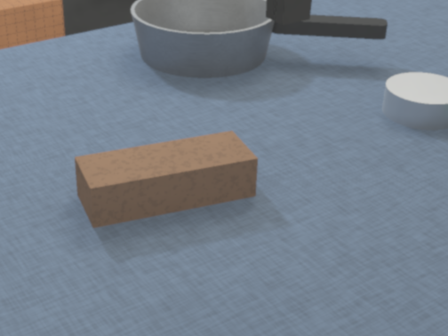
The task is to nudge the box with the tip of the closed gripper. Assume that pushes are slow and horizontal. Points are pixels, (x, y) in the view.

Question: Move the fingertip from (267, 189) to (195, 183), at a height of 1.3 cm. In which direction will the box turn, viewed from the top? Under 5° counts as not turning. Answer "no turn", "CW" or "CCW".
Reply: CCW
